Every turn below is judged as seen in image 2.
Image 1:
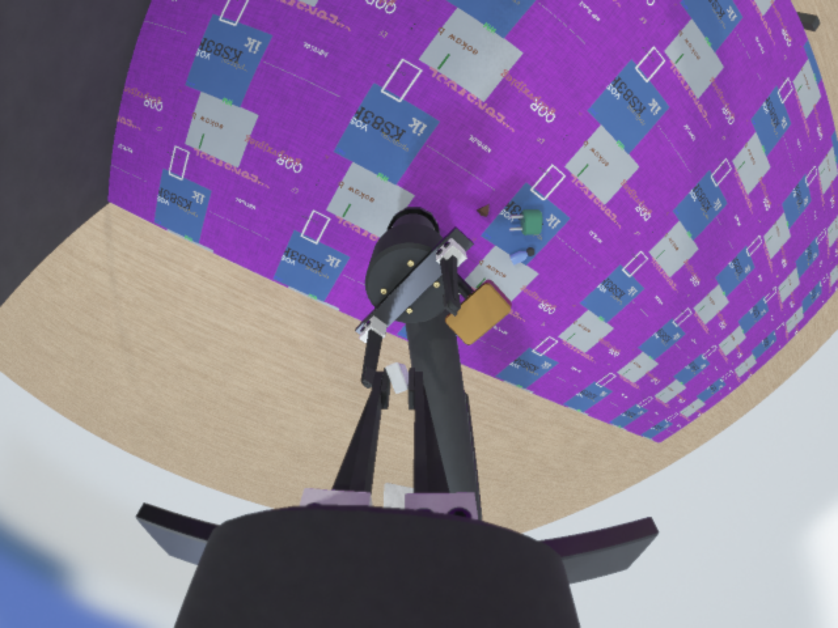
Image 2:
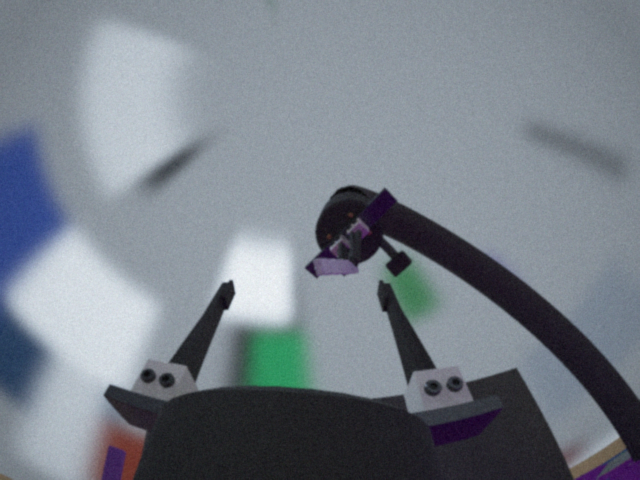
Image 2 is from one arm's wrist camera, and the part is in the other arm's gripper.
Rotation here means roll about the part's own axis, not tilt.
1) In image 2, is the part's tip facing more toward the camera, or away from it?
toward
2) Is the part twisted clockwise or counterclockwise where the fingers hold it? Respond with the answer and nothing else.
clockwise
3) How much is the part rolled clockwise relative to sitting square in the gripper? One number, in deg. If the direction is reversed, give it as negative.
22
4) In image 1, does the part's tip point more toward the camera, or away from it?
away
